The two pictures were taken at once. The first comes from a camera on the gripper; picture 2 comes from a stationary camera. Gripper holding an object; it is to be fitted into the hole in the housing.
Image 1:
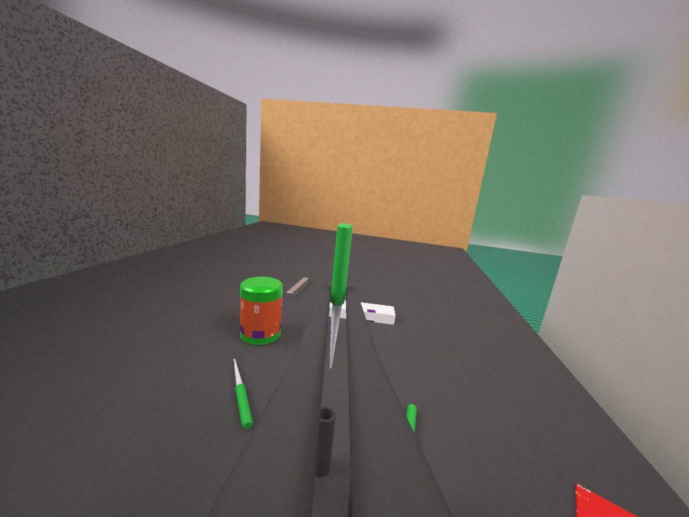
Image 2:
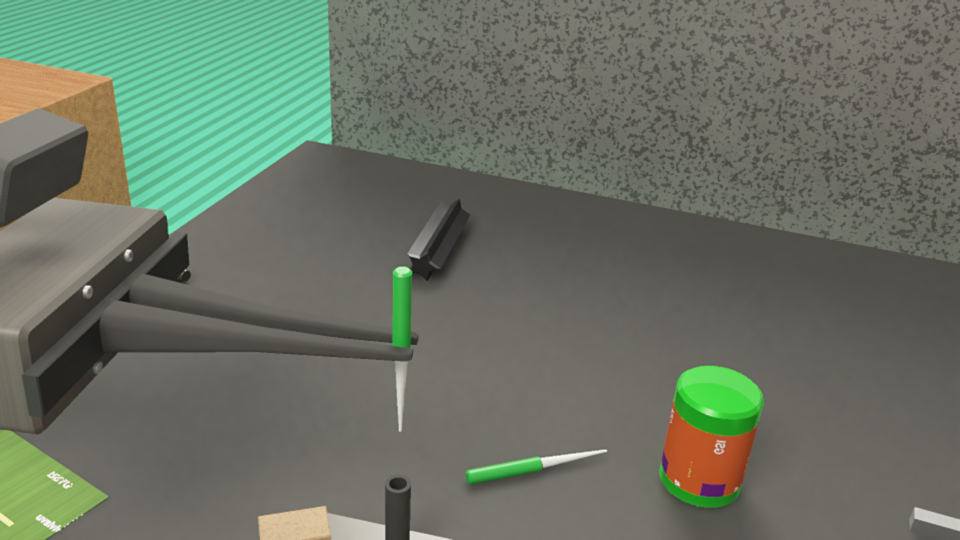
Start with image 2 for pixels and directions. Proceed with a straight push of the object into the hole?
Yes. It's lined up and straight, so push it straight in.
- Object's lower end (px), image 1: (330, 367)
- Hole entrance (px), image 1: (325, 413)
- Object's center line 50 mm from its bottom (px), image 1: (339, 282)
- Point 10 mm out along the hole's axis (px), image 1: (327, 399)
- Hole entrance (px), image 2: (398, 483)
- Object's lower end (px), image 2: (400, 430)
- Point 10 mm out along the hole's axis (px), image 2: (398, 466)
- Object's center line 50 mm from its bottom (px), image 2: (401, 333)
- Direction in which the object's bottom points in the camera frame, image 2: [-0.06, 0.87, 0.49]
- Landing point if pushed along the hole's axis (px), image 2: (399, 483)
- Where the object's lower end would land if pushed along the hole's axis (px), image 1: (326, 413)
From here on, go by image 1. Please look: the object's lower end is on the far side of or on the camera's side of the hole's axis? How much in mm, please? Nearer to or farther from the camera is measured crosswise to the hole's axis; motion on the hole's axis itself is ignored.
Far side, 0.7 mm
